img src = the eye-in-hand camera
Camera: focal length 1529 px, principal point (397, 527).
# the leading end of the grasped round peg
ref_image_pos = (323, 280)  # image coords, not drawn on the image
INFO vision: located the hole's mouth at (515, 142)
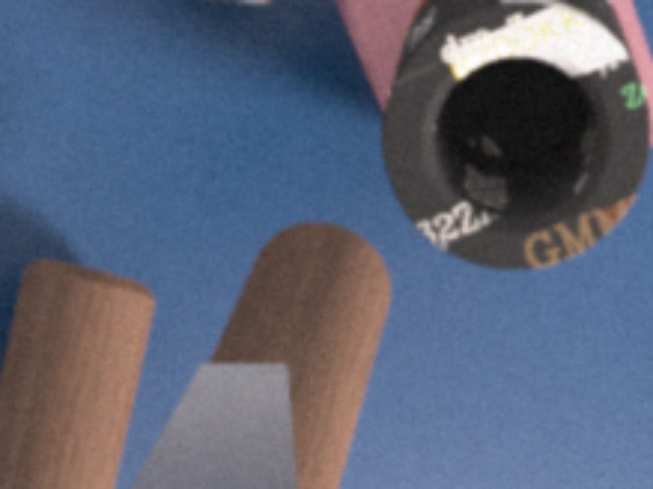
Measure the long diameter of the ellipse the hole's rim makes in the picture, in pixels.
167
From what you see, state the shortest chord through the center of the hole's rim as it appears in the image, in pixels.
163
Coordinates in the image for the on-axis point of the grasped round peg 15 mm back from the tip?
(306, 327)
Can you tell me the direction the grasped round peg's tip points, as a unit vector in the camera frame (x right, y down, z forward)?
[0.13, -0.58, 0.80]
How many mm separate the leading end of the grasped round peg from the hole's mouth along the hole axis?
Hard to tell when looking along the axis: probably 0 to 19 mm. A look from the side would help.
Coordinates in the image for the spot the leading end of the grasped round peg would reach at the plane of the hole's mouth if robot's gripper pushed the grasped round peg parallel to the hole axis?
(329, 262)
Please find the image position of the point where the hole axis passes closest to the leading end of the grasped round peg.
(516, 157)
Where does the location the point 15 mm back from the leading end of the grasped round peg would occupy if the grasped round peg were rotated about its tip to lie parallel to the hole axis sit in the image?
(312, 315)
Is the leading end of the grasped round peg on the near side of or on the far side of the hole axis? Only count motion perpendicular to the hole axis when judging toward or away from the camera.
far side
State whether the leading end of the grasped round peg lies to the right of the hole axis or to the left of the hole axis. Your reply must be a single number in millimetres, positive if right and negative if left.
-25.5
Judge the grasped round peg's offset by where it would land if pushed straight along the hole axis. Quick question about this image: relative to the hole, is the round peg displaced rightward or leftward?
It's displaced leftward.
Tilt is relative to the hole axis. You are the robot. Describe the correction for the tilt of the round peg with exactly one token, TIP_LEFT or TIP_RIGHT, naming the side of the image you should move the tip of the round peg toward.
TIP_LEFT
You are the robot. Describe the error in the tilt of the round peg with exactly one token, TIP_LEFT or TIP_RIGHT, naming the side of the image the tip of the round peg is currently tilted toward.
TIP_RIGHT
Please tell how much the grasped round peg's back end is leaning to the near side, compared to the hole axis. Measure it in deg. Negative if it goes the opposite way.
-8
